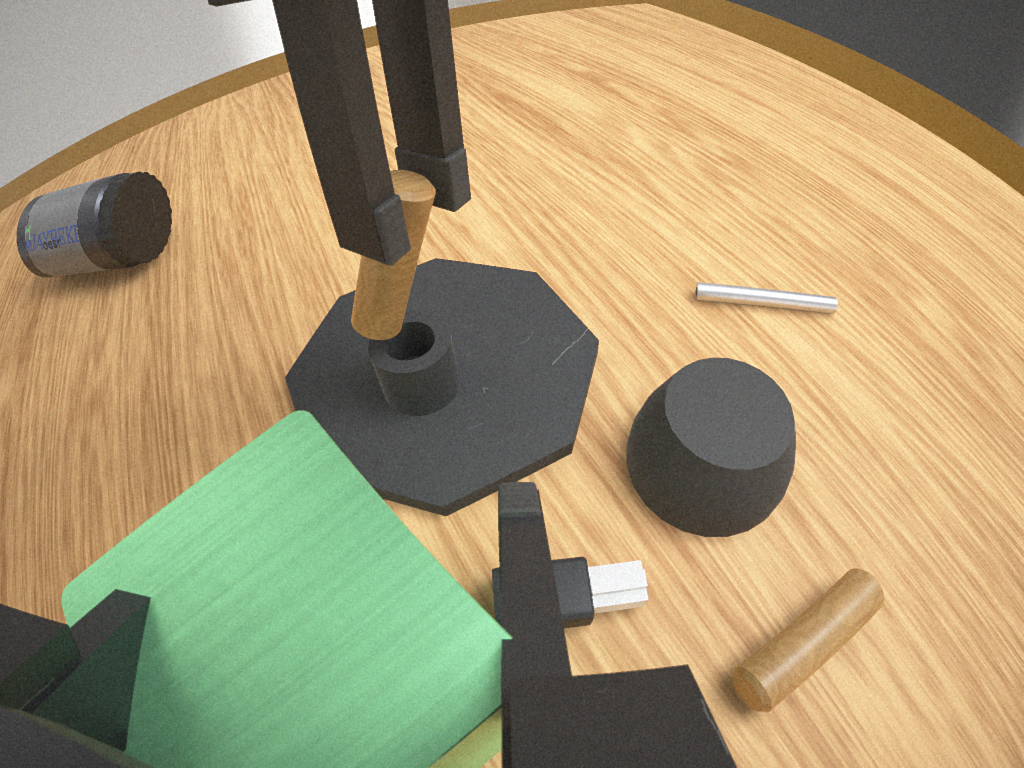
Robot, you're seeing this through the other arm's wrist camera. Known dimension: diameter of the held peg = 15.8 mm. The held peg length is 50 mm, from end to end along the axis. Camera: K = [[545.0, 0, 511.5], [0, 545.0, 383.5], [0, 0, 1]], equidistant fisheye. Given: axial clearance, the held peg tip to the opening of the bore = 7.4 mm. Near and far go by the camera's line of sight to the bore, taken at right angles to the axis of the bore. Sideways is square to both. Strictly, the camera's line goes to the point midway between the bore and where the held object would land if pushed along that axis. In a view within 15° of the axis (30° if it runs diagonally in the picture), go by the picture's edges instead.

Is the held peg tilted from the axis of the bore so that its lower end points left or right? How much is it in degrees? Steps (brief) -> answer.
Lower end at [375, 326]
30 mm back along its center line: [392, 244]
If it were straight, that would be at [351, 248]
The difference has a component of 40.3 px right
At about 3.68 px/mm, that's 40.3 / 3.68 = 11.0 mm
Its tail end leans asin(11.0 / 30) = 22° that way, so its lower end points left
Answer: left, 22 deg

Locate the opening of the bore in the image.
[409, 340]

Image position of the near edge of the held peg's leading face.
[379, 340]

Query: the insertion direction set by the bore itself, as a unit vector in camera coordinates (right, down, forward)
[0.05, 0.62, 0.78]

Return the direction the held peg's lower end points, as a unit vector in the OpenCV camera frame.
[-0.31, 0.67, 0.68]

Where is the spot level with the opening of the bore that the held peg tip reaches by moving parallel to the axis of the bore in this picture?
[381, 342]
